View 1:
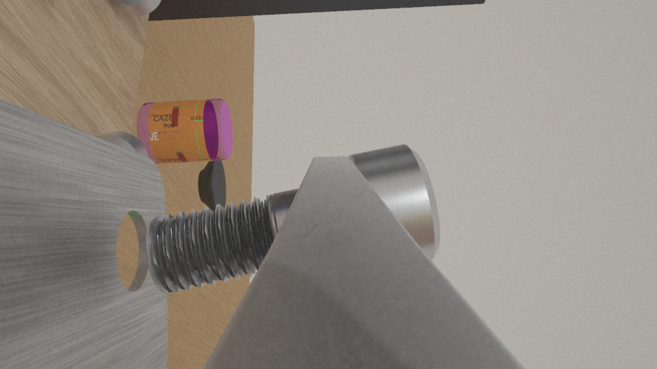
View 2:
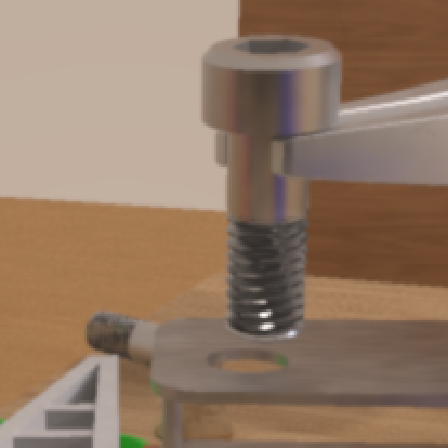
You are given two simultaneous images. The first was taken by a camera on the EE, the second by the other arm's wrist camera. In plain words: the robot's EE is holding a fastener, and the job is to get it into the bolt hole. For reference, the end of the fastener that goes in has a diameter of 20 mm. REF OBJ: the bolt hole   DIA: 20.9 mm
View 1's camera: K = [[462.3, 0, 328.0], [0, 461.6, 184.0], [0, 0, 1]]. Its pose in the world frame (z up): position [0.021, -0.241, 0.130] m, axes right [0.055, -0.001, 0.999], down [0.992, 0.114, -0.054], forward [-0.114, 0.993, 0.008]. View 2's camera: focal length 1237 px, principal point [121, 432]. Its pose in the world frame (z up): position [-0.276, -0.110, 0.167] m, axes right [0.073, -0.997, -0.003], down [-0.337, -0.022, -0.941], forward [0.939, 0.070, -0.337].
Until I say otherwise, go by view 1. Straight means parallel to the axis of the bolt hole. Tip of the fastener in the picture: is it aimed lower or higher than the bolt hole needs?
lower
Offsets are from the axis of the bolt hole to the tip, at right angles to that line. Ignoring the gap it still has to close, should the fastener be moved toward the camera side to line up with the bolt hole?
No
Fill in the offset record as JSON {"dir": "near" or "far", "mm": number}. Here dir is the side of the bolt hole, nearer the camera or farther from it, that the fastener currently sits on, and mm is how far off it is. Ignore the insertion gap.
{"dir": "near", "mm": 4.0}
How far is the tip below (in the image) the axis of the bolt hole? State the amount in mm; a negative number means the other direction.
1.7
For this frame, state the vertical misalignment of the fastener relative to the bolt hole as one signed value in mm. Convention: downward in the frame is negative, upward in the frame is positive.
-1.7 mm
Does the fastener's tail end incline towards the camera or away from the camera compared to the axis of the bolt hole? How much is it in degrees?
away, 1°
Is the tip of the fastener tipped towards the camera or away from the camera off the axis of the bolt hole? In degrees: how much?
towards, 1°
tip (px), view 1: [159, 255]
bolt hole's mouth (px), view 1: [134, 250]
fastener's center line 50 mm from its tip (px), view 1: [354, 215]
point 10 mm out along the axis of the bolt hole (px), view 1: [172, 248]
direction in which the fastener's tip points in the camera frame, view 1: [-0.98, 0.20, -0.04]
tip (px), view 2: [264, 327]
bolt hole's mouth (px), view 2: [247, 360]
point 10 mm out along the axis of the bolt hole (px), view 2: [248, 321]
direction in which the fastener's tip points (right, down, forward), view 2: [0.03, 0.88, 0.47]
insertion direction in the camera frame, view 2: [0.00, 0.94, 0.34]
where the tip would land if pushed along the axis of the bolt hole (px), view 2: [263, 358]
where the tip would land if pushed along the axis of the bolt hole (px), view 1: [127, 257]
